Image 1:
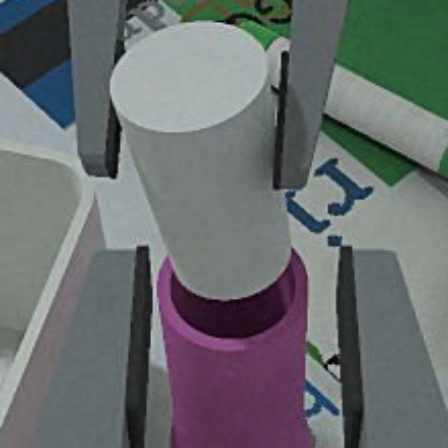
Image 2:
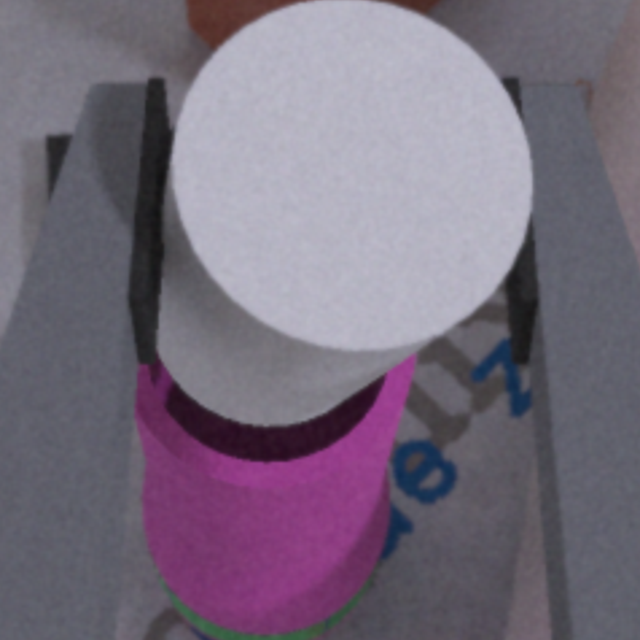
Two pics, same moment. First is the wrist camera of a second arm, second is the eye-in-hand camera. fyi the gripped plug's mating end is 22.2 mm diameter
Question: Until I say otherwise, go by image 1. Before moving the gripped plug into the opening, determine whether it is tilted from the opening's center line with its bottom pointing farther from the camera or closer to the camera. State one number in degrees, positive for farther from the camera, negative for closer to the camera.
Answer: -6
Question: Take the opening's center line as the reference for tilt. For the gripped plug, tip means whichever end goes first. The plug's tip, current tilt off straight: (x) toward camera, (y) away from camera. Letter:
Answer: x
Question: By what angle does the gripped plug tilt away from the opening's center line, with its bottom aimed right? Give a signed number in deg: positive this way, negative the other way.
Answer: +7
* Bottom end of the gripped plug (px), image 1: [231, 252]
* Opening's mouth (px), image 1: [232, 285]
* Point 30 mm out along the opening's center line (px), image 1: [227, 180]
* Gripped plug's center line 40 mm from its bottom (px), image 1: [188, 76]
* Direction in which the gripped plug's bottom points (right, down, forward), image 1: [0.15, 0.59, 0.80]
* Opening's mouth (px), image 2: [268, 341]
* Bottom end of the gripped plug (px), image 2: [268, 306]
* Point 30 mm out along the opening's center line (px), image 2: [270, 223]
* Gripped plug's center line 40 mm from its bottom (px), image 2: [354, 170]
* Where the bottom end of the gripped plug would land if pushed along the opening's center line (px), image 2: [267, 341]
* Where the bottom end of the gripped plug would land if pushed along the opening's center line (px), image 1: [233, 285]
